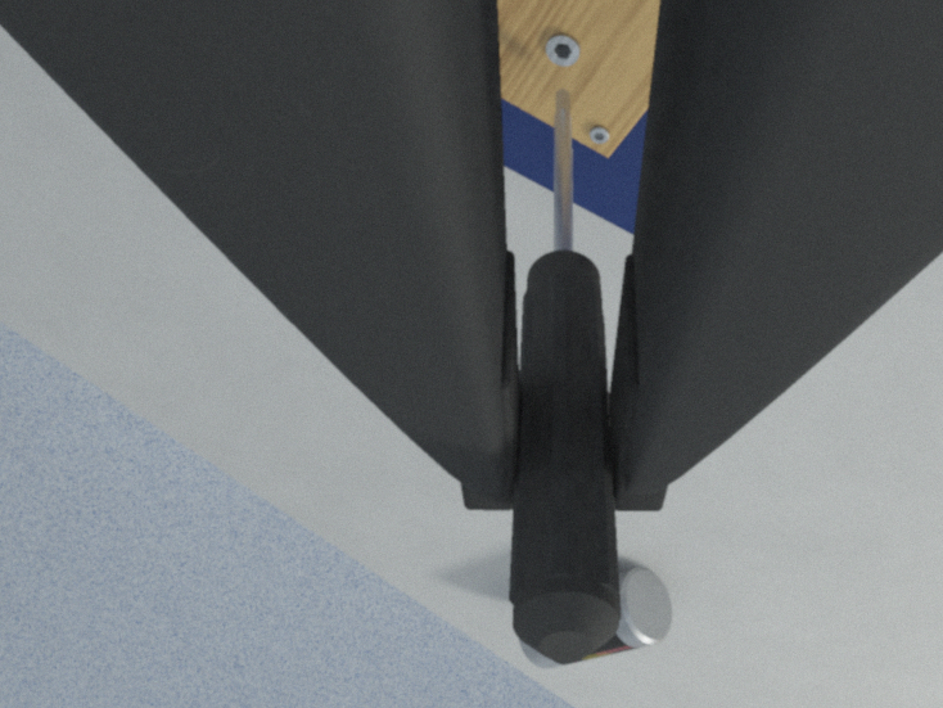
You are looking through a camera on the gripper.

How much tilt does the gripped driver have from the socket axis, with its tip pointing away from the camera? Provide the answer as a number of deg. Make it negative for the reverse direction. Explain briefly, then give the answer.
Tip at (562, 95)
50 mm back along its center line: (563, 219)
If it were straight, that would be at (526, 264)
The difference has a component of 46.0 px nearer to the camera
At about 3.94 px/mm, that's 46.0 / 3.94 = 11.7 mm
Its tail end leans asin(11.7 / 50) = 14° that way, so its tip points further from the camera
So: 14
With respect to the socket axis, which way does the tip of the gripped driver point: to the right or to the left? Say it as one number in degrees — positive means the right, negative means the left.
-5
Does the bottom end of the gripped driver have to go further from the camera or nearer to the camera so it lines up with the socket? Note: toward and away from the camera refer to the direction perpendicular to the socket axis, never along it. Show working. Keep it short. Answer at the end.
Tip at (562, 95), socket at (562, 51)
Gap along the axis ≈ 4.7 mm
Pushed straight in, it lands at (565, 82)
Its miss has a component of 29.0 px further from the camera
Scale that way ≈ 4.05 px/mm
Offset = 29.0 / 4.05 = 7.2 mm
So: nearer
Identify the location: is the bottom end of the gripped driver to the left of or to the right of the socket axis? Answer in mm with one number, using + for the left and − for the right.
-2.0
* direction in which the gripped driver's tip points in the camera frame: [-0.04, -0.70, 0.72]
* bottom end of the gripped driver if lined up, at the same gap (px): (559, 64)
